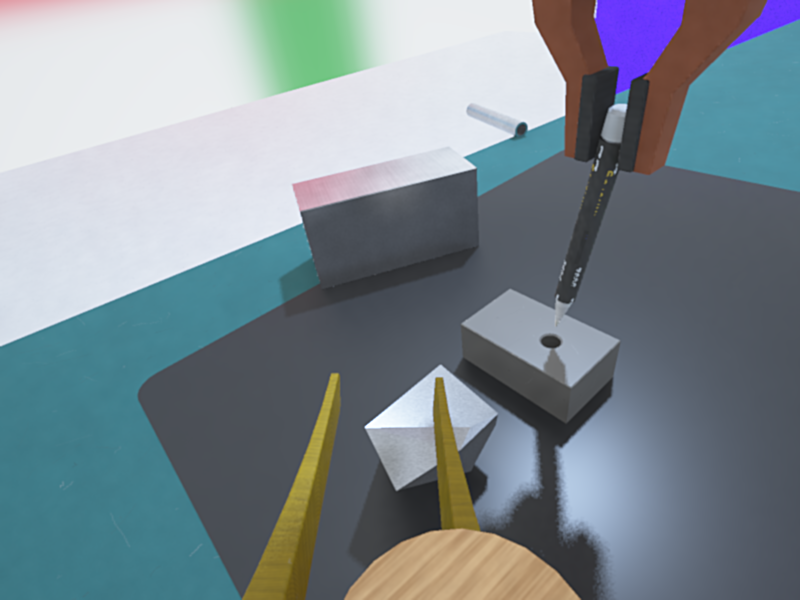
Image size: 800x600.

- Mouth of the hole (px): (550, 340)
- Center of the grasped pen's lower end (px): (555, 325)
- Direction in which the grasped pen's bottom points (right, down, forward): [0.02, 0.72, 0.70]
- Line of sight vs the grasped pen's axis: 45°
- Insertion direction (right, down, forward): [0.13, 0.79, 0.60]
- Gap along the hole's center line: 9 mm
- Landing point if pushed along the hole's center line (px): (554, 340)
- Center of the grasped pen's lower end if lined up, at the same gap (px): (552, 326)
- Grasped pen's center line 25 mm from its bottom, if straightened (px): (559, 283)
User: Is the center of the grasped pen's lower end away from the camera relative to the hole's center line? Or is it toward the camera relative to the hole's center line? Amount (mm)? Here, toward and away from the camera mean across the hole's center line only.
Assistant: 1 mm away
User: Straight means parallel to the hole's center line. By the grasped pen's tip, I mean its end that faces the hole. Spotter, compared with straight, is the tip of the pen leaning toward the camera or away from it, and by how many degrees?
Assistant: Away from the camera, 5°
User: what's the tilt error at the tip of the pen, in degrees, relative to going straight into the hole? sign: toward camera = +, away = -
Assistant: -5°
